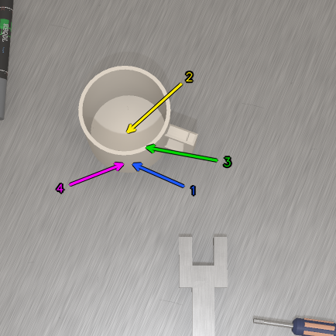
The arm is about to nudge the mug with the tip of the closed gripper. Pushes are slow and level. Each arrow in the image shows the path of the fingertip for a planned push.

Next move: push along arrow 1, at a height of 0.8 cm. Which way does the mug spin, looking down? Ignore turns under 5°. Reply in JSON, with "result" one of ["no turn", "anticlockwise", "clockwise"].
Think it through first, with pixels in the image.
The push goes from (183, 186) to (133, 164).
In the image, it goes mostly left.
The center of mass is at (132, 125). Projected to the push's height, it's at (133, 132).
The push's line passes below the center of mass.
Pushing left, below the center of mass, turns it clockwise.
Answer: {"result": "clockwise"}
